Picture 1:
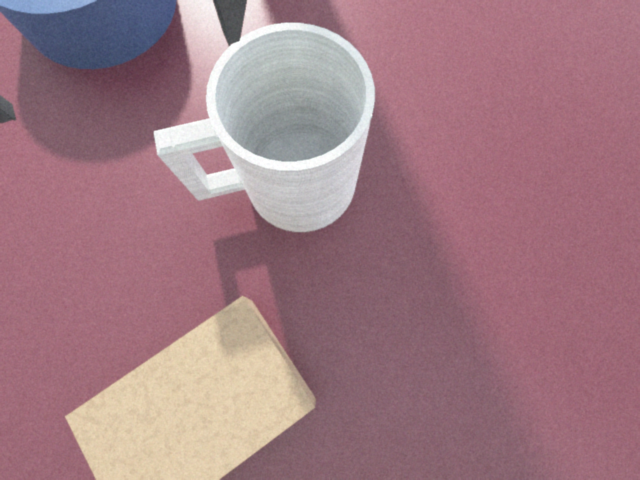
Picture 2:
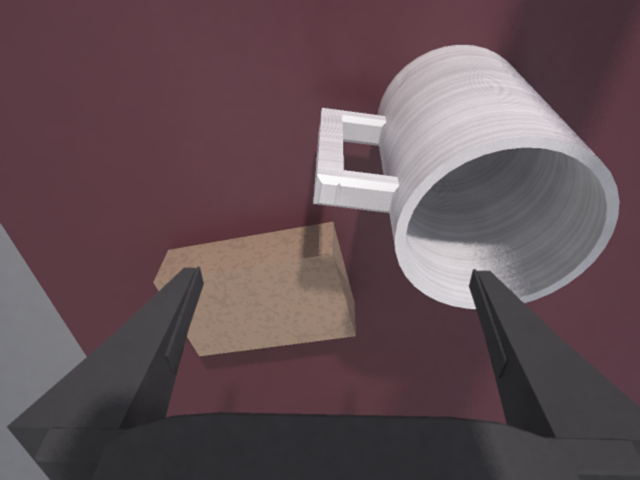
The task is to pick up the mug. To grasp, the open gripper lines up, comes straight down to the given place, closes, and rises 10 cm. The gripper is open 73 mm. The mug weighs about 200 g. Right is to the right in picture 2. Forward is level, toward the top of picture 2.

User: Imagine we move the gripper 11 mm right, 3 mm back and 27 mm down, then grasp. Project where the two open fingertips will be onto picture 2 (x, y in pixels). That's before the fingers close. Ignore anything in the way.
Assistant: (256, 226) and (483, 227)

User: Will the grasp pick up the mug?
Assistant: No
